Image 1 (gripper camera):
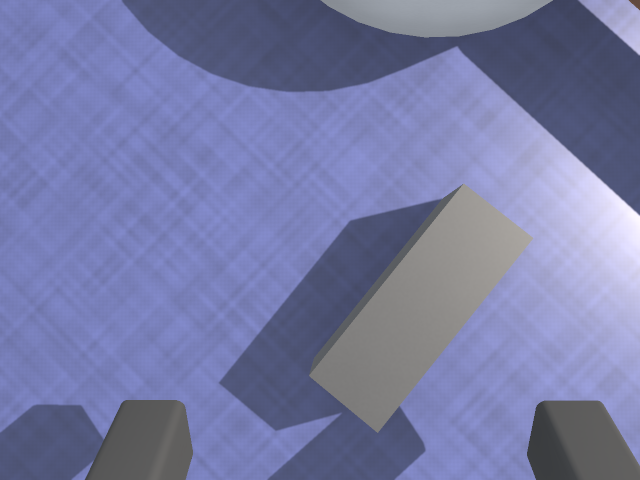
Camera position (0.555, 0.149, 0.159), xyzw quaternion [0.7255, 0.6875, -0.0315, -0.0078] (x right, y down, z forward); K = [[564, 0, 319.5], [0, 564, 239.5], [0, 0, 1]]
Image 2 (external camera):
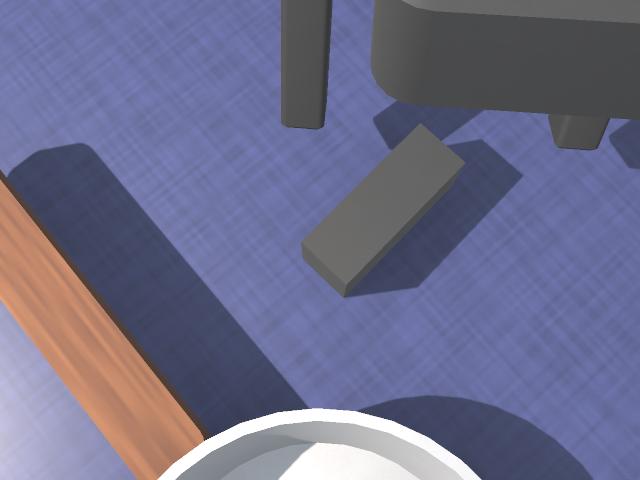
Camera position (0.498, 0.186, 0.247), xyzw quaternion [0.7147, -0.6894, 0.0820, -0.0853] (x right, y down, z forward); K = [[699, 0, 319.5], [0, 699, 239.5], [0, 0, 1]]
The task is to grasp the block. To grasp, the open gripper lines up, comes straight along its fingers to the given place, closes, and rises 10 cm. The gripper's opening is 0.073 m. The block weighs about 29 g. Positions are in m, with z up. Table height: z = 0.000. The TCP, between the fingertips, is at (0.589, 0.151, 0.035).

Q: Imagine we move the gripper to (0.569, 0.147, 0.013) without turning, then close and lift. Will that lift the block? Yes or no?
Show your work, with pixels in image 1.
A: Open fingertips: (191, 323) and (476, 322)
Their height above the table: 0.013 m
Way in: clear.
The fingers overlap it by 0.021 m from their tips.
Width at the pads: 0.035 m
Once gripped, the pads press on it head-on.
Weight: about 29 g
Center of mass: (413, 303)
The pads can hold that.
Answer: Yes

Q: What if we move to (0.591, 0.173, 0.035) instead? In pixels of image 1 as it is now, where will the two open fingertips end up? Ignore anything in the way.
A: (291, 430) and (633, 431)

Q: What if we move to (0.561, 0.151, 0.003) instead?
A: (216, 290) and (482, 288)

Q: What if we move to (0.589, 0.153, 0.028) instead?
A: (206, 416) and (528, 417)
